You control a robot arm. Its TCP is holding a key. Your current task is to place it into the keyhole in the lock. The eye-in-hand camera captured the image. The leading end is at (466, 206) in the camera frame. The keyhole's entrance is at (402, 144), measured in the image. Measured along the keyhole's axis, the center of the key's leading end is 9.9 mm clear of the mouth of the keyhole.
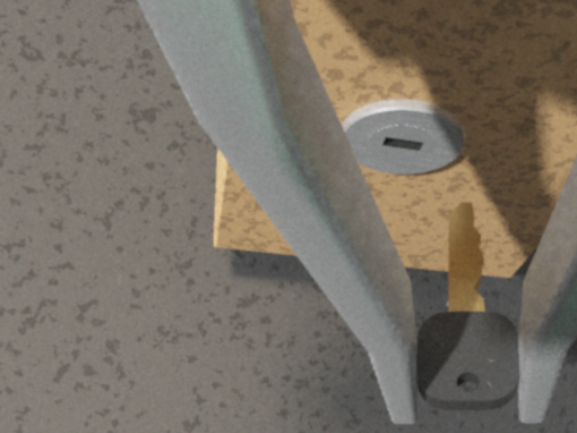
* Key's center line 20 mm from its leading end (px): (467, 293)
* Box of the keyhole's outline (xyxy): [381, 136, 423, 150]
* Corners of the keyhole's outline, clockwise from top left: (385, 136), (423, 142), (419, 150), (381, 145)
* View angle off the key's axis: 52°
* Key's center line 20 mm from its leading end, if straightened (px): (469, 302)
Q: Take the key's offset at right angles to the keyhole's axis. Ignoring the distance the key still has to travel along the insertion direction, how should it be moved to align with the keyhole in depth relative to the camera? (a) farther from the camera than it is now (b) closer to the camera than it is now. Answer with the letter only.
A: b
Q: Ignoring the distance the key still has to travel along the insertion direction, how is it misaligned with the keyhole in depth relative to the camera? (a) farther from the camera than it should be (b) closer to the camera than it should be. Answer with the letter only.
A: a
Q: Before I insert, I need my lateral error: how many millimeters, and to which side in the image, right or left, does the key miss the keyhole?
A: 12.0 mm, right
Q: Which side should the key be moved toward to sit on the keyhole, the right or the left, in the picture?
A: left
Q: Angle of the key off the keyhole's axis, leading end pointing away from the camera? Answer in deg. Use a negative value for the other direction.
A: 11
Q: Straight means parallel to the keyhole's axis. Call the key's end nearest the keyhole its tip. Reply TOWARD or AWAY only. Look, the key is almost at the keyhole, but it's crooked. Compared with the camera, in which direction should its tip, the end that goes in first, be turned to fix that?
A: TOWARD
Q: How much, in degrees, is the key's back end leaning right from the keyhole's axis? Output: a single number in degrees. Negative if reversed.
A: -1
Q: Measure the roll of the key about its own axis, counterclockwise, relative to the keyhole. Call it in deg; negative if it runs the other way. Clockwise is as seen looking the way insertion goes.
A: 17
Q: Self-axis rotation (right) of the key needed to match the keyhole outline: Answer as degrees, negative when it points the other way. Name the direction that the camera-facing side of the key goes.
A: 17
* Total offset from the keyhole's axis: 13.6 mm
